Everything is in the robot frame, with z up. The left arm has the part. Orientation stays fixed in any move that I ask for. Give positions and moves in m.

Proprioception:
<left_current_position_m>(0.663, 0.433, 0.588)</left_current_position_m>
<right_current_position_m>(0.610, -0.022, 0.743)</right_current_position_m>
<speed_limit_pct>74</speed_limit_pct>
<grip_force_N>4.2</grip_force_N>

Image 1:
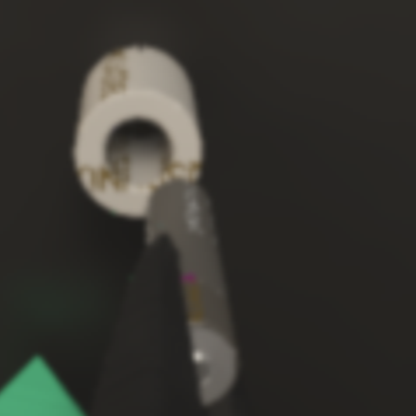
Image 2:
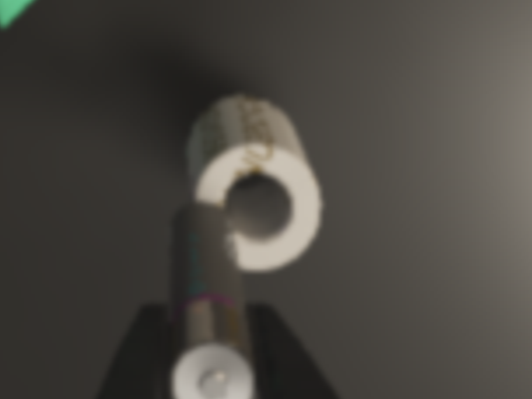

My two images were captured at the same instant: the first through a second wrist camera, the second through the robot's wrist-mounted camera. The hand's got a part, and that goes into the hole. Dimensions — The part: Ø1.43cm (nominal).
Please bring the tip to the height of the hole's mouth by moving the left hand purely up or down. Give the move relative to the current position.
(0.000, 0.000, -0.005)

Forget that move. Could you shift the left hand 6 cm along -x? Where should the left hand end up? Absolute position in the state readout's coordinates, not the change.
(0.603, 0.433, 0.588)
